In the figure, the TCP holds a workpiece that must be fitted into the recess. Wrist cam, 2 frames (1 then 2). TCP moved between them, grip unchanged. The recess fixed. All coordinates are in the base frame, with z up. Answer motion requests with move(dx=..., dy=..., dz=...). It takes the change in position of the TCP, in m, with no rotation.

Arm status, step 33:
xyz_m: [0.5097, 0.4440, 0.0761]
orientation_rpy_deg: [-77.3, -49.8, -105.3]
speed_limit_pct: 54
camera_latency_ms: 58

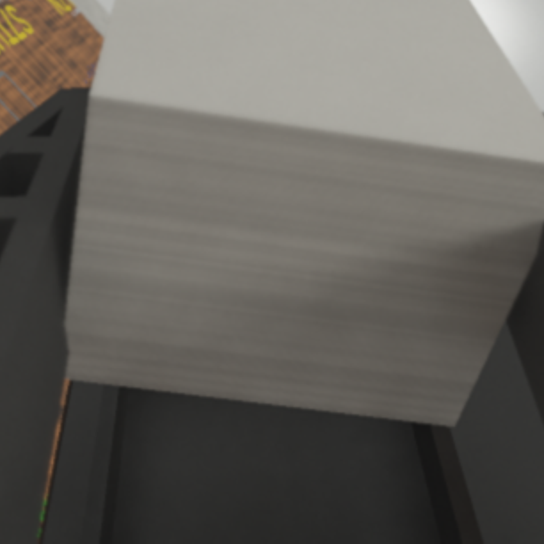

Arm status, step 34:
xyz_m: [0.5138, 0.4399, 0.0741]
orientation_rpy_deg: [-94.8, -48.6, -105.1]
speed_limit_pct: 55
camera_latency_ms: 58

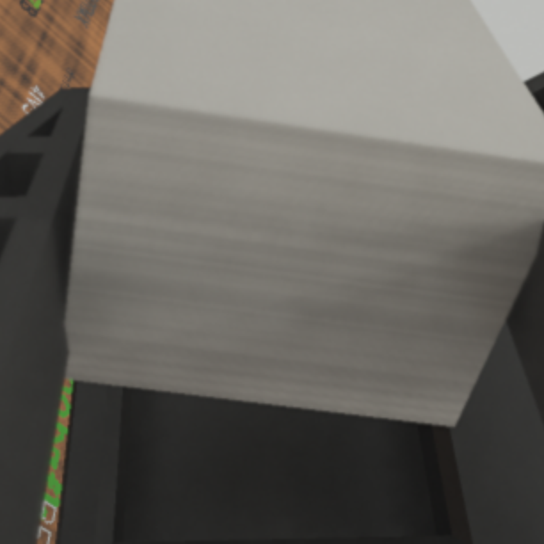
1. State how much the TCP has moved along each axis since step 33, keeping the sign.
[0.0041, -0.0041, -0.0020]
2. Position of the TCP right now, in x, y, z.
[0.5138, 0.4399, 0.0741]
